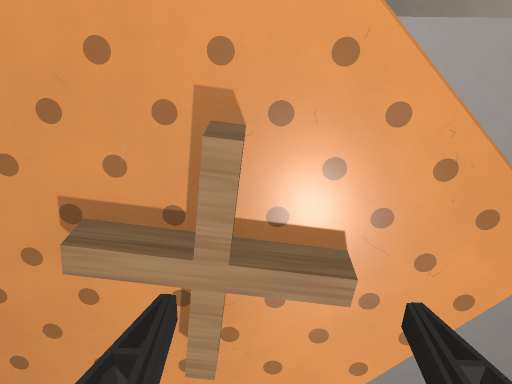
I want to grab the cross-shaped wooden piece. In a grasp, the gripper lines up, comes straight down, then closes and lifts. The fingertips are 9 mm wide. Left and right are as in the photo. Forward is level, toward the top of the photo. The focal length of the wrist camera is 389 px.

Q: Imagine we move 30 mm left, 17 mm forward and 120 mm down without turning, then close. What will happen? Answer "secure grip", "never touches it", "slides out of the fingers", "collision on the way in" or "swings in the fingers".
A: secure grip

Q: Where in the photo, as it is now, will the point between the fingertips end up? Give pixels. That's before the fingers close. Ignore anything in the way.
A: [222, 131]

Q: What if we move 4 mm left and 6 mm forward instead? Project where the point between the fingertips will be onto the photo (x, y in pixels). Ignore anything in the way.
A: [275, 291]

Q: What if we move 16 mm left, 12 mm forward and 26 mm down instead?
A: [237, 224]
